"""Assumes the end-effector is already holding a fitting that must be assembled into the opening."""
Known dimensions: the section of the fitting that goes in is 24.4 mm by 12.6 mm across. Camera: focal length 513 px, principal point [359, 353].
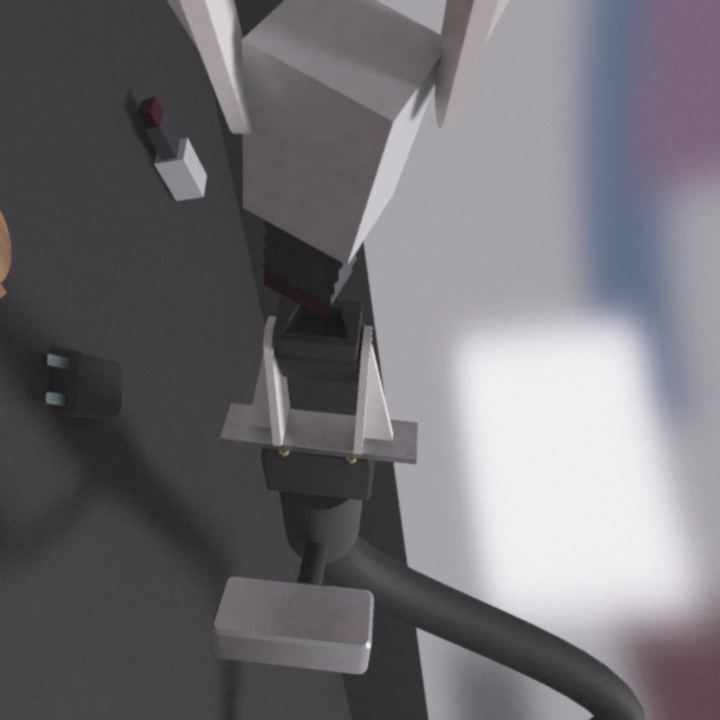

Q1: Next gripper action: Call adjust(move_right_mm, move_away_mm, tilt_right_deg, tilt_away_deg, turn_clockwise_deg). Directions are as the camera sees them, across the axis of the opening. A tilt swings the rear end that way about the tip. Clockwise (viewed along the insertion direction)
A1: adjust(3.9, 0.3, -10, 2, -21)
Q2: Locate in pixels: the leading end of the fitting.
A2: [303, 289]
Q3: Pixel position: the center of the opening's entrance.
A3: [318, 319]
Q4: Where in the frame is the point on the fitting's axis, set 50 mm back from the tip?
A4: [323, 190]
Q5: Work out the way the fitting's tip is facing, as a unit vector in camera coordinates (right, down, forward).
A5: [-0.20, 0.40, 0.89]
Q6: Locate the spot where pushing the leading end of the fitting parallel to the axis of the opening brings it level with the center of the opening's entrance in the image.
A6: [308, 321]
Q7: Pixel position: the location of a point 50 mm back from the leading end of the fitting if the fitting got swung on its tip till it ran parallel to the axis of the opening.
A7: [288, 185]
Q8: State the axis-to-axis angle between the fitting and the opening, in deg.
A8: 10 deg
